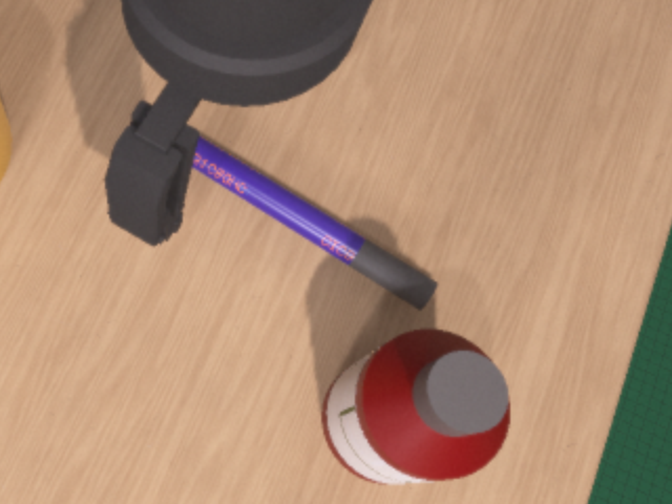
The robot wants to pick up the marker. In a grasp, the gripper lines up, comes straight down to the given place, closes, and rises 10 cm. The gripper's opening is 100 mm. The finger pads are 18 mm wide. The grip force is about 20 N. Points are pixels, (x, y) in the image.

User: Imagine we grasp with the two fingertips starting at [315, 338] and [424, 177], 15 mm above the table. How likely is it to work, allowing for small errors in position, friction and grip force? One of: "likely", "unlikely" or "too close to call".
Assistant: unlikely
